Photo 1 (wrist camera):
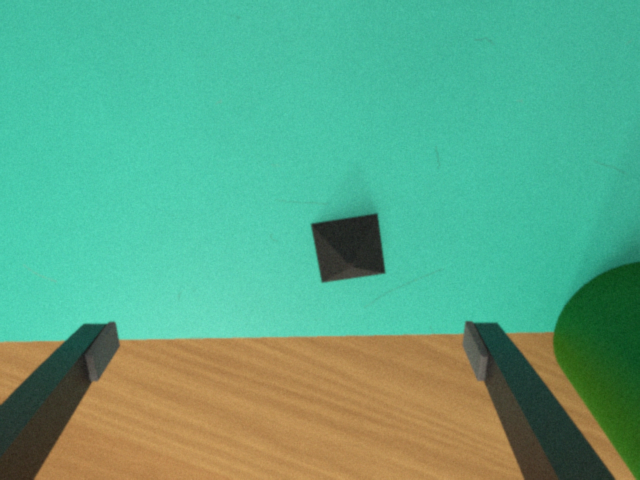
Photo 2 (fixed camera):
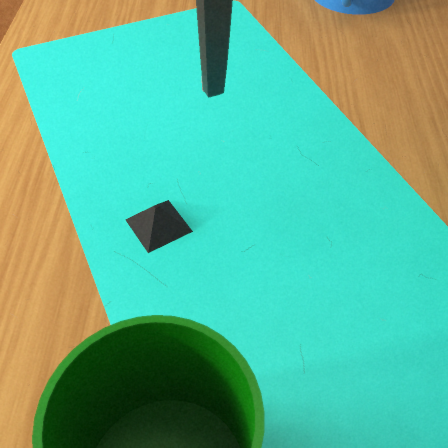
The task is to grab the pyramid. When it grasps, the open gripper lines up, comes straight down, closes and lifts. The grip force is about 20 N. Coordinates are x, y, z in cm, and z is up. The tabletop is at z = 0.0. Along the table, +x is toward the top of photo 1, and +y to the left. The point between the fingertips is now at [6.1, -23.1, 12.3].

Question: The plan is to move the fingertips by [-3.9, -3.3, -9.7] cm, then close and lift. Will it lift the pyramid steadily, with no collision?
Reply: No.
